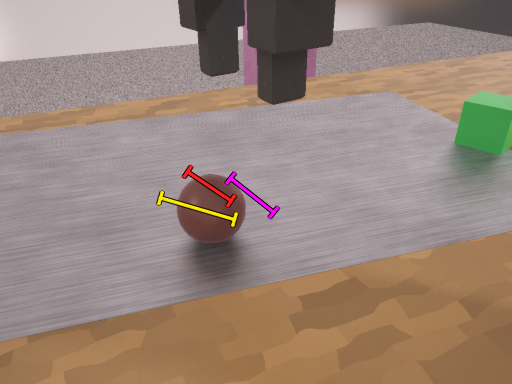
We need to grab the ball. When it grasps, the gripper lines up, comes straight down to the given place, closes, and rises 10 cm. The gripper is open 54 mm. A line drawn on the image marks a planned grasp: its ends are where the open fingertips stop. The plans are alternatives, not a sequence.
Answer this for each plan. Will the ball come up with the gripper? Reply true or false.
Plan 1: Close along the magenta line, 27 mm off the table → false
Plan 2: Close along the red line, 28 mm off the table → false
